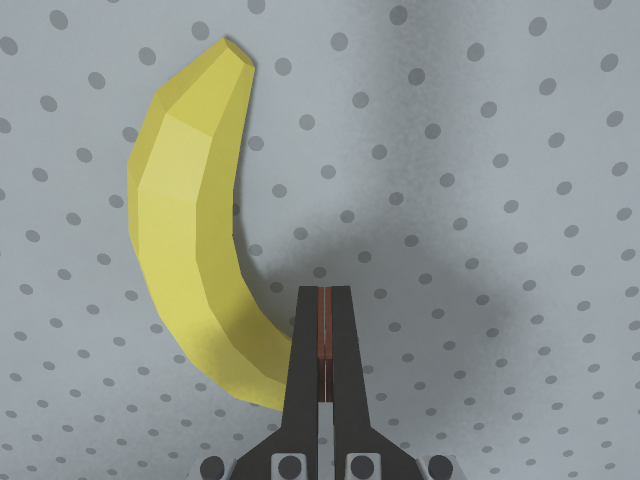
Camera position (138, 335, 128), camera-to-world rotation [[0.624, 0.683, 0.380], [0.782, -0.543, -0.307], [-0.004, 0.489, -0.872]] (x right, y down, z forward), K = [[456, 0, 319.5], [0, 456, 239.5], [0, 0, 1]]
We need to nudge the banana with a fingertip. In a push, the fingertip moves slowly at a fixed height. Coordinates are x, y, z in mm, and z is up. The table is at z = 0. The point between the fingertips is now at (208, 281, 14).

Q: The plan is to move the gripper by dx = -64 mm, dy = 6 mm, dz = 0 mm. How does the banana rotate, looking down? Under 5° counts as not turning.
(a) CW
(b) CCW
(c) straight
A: b

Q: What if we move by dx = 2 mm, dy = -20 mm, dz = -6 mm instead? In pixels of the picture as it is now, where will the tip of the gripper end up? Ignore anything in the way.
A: (281, 330)
